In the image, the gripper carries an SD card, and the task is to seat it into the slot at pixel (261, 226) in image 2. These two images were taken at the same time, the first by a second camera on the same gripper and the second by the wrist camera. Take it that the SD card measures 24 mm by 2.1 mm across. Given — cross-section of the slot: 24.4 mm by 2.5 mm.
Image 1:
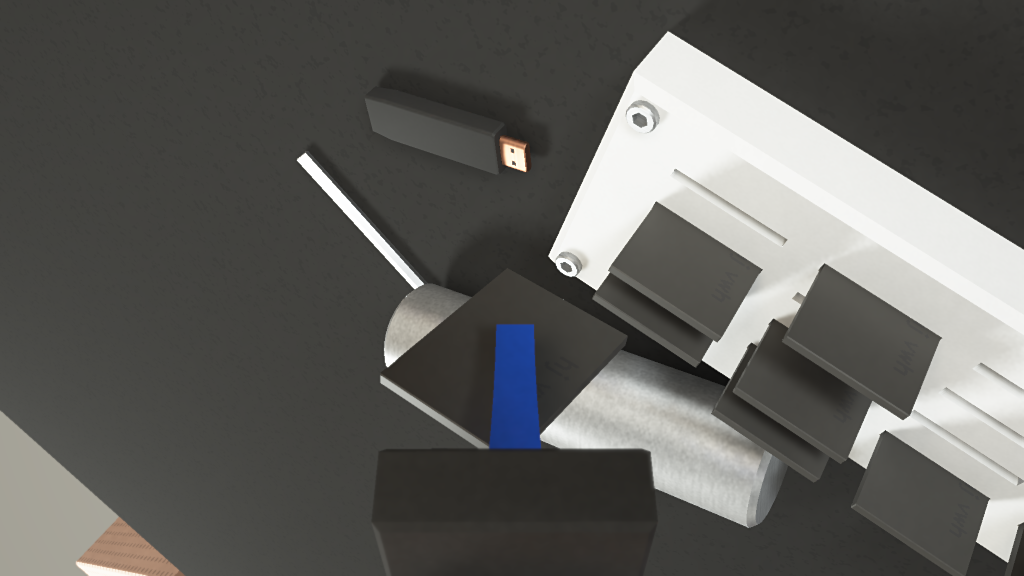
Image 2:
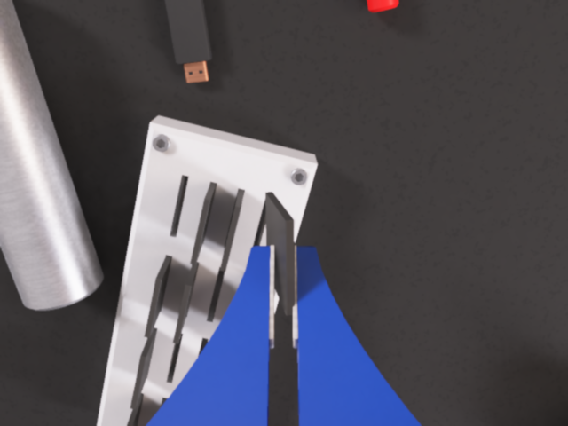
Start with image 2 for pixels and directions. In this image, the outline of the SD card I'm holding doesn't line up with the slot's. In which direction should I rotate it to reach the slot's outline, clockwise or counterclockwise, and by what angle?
Clockwise, 14.5°.

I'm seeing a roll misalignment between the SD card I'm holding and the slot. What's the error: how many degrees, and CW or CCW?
14.5° CCW

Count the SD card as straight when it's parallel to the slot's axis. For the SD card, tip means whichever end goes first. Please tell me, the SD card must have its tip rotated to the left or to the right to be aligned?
To the right.

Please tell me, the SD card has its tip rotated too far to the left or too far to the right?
Too far to the left.

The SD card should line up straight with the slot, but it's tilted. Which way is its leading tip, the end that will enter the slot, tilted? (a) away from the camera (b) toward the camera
a

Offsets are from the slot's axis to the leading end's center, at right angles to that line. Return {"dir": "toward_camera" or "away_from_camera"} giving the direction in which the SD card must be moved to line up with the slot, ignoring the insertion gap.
{"dir": "away_from_camera"}

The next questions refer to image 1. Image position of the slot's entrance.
(728, 207)

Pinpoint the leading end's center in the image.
(565, 304)

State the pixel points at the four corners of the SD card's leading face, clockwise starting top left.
(508, 267), (628, 335), (626, 344), (506, 276)

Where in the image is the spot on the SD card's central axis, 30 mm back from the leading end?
(450, 411)

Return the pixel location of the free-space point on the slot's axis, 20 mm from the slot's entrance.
(682, 277)

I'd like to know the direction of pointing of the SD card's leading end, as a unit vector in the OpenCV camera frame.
[0.59, -0.50, 0.63]

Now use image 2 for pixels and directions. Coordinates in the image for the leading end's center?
(269, 231)

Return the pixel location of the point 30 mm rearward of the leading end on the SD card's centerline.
(288, 266)

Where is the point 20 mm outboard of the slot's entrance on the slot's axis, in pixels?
(260, 247)

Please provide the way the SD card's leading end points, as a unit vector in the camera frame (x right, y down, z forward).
[-0.18, -0.25, 0.95]

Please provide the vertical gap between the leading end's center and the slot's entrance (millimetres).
39 mm

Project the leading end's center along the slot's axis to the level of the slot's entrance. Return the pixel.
(270, 192)

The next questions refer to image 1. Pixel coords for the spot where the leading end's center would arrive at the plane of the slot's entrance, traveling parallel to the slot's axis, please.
(666, 168)

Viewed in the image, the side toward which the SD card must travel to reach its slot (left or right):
Right
